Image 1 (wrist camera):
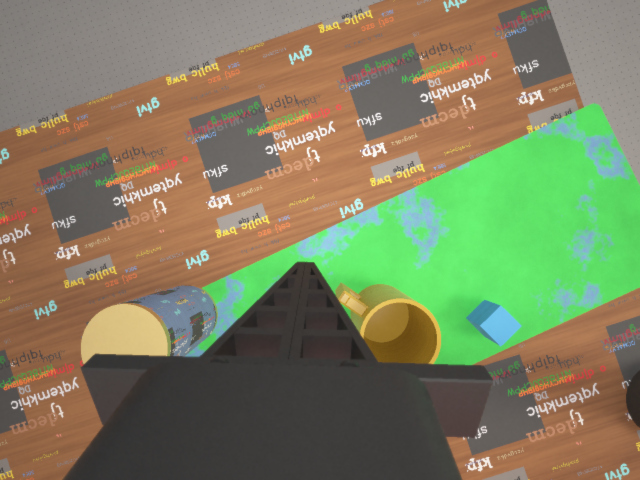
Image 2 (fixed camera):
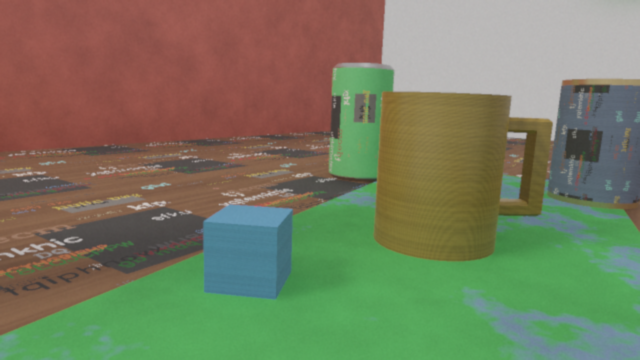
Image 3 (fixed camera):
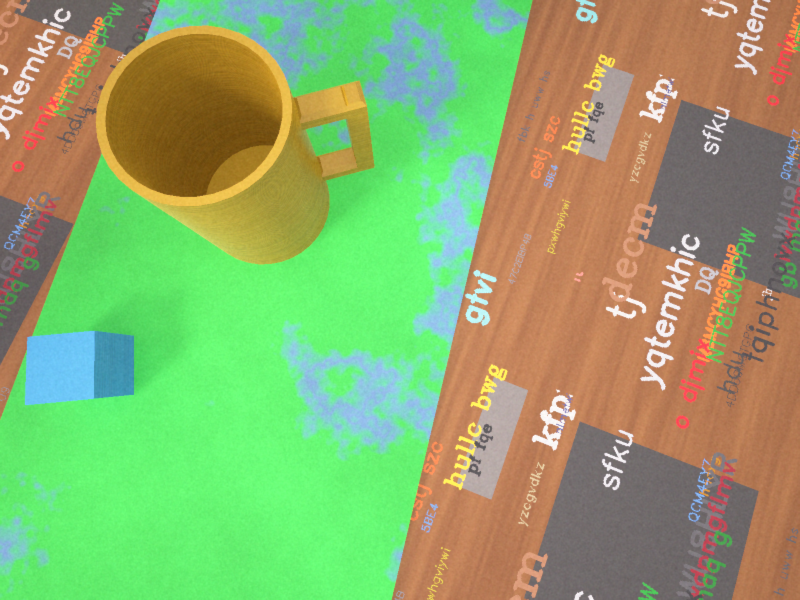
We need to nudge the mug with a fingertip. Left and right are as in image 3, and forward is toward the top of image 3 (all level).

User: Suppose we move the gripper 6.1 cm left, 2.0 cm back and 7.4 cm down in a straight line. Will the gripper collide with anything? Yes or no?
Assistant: No
